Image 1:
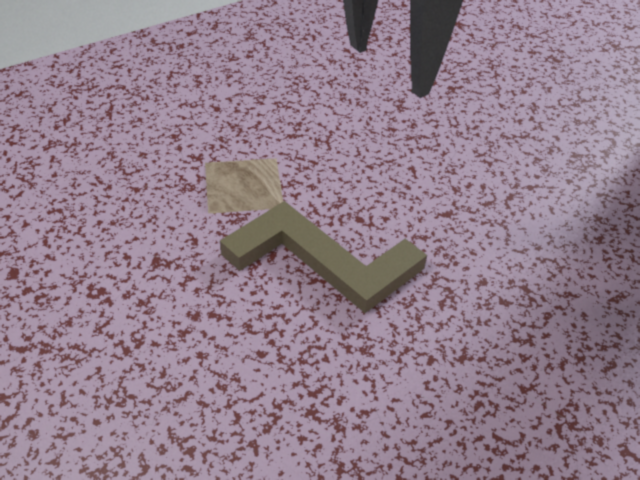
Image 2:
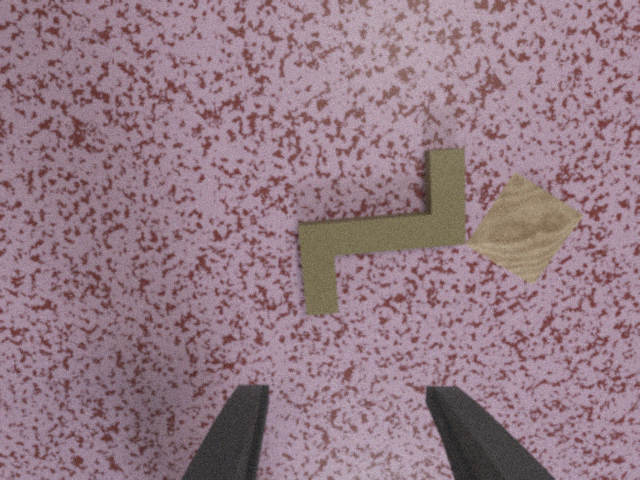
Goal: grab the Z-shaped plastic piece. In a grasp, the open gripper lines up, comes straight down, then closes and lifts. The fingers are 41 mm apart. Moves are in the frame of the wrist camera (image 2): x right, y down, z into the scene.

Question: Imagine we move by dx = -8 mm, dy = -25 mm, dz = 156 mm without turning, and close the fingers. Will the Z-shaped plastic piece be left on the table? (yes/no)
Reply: yes

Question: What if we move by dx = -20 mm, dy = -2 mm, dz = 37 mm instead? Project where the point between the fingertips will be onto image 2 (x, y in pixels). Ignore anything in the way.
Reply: [283, 349]

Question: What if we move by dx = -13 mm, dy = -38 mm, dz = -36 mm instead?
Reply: [289, 252]
